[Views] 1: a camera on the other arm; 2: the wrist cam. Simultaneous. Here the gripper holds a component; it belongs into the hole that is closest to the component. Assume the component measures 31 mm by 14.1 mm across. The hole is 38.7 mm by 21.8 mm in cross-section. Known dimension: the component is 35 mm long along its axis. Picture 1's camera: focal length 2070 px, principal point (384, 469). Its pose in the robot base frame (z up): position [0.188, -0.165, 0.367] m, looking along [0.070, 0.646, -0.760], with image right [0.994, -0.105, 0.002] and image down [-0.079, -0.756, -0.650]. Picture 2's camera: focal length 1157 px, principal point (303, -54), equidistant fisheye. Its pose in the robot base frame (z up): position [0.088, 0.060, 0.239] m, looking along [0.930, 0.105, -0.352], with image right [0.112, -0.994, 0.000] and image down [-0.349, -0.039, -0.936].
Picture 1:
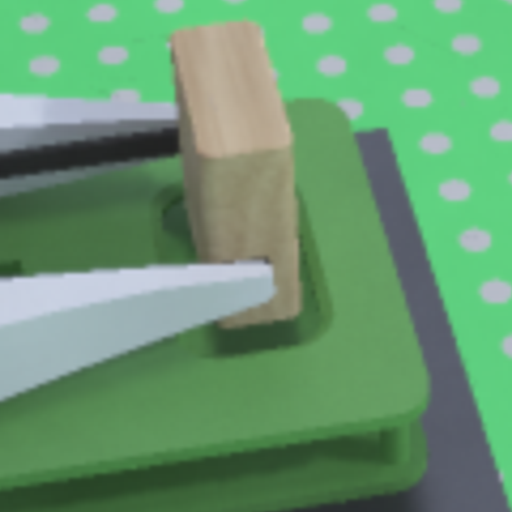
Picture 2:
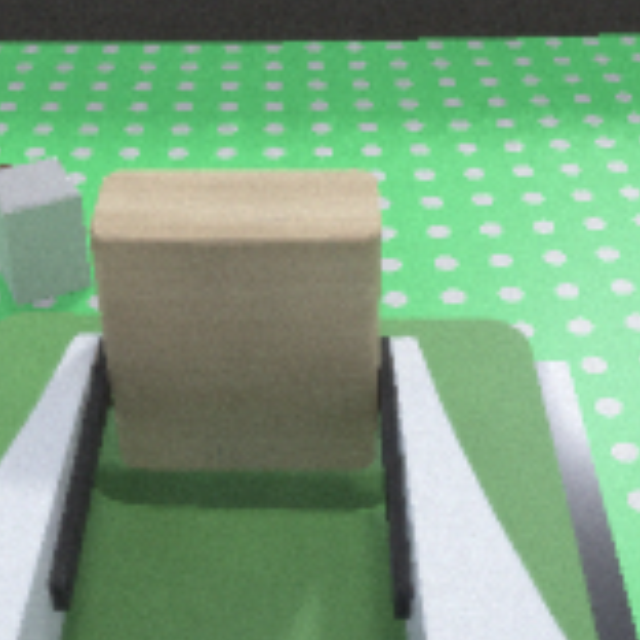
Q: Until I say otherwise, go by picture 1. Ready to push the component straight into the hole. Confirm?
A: Yes. It's lined up and straight, so push it straight in.

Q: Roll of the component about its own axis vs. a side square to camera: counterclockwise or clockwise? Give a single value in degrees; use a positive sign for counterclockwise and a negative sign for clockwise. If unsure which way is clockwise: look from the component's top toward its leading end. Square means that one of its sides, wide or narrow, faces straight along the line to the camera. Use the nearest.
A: 7
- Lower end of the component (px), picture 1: (242, 258)
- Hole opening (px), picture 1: (239, 260)
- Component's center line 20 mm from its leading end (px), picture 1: (235, 163)
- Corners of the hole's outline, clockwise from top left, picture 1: (155, 190), (284, 173), (328, 334), (189, 355)
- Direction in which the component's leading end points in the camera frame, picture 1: [0.01, 0.66, 0.75]
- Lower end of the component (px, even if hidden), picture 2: (249, 432)
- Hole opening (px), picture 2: (248, 438)
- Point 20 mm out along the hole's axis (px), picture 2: (243, 316)
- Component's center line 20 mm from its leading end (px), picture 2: (242, 311)
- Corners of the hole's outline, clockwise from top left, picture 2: (106, 376), (399, 381), (409, 501), (80, 494)
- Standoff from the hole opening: 0 mm
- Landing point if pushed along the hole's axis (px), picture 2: (249, 434)
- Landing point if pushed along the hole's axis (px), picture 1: (242, 260)

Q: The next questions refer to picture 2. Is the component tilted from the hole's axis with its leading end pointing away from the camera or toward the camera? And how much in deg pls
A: 0 deg
